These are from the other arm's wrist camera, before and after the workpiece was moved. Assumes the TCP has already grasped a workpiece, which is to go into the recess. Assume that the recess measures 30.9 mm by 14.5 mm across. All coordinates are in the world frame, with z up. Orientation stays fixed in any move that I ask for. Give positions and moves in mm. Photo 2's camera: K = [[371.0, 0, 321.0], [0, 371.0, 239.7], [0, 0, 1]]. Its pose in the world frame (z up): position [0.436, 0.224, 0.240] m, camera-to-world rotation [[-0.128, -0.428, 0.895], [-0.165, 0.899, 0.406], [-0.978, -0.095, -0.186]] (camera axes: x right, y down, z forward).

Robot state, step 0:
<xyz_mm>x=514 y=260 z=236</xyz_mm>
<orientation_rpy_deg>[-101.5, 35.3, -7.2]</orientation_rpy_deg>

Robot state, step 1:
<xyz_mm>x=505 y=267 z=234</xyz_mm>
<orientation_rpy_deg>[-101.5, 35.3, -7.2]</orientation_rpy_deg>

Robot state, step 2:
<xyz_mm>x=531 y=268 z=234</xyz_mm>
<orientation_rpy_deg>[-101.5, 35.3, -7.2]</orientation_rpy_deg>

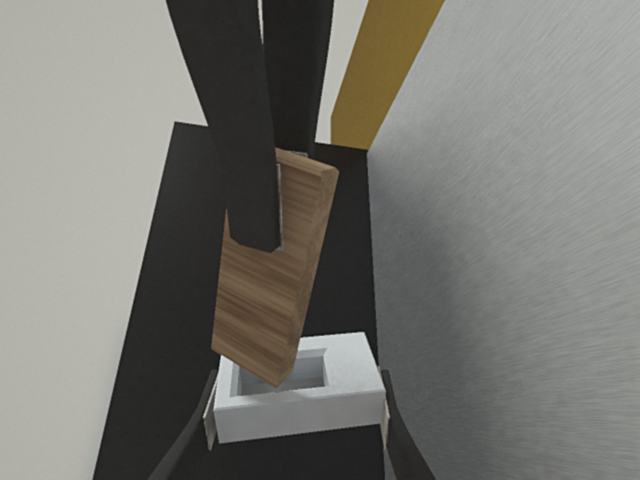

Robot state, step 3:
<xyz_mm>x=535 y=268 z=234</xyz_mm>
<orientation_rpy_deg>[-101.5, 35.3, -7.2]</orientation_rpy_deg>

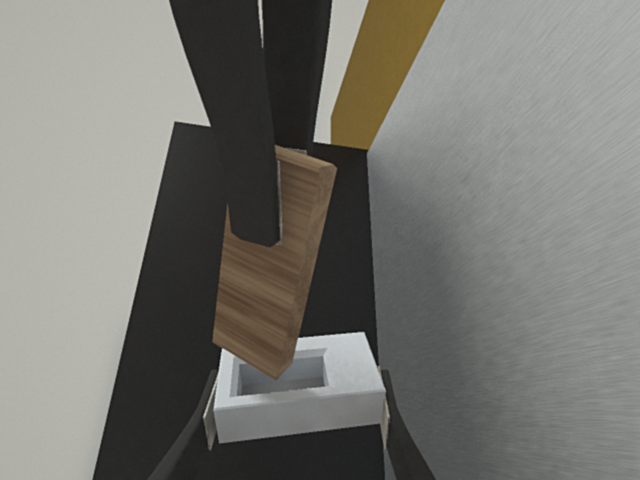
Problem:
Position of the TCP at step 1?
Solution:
x=505 y=267 z=234

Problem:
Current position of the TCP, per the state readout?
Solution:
x=535 y=268 z=234

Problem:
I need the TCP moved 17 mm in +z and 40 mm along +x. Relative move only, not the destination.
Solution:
x=40 y=0 z=17
